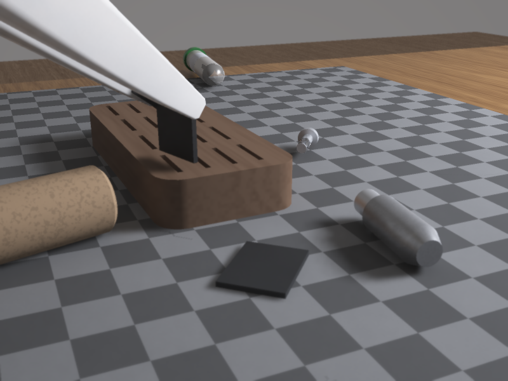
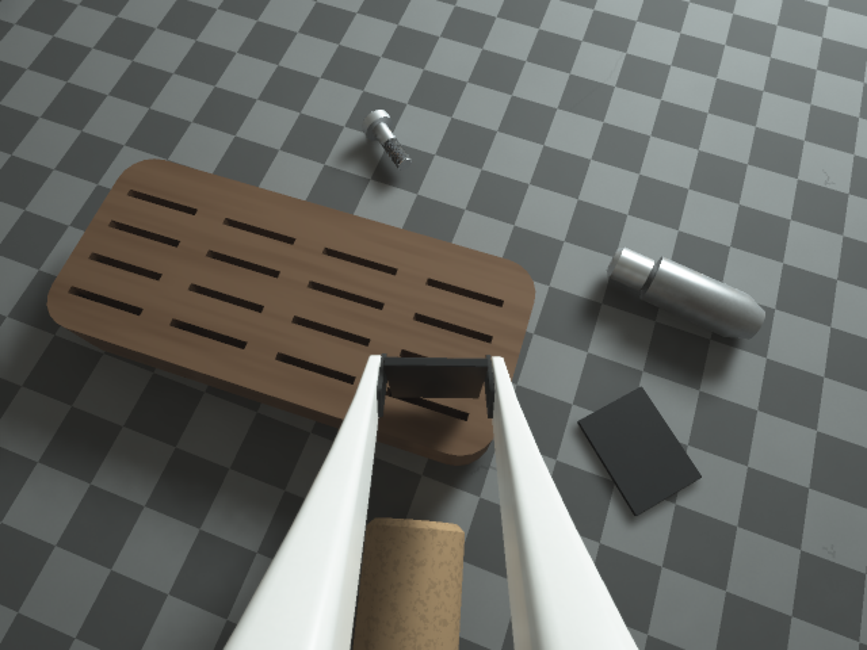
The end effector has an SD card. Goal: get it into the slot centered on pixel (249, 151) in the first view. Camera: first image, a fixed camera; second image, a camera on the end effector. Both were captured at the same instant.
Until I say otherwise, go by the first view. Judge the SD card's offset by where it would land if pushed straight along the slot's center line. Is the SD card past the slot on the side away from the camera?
No
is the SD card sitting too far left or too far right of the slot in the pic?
too far left
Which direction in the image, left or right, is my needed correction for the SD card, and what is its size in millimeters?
Right, 30.5 mm
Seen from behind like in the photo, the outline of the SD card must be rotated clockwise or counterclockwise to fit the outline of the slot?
clockwise
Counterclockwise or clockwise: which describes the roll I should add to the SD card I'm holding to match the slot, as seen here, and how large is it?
Clockwise, 17°.
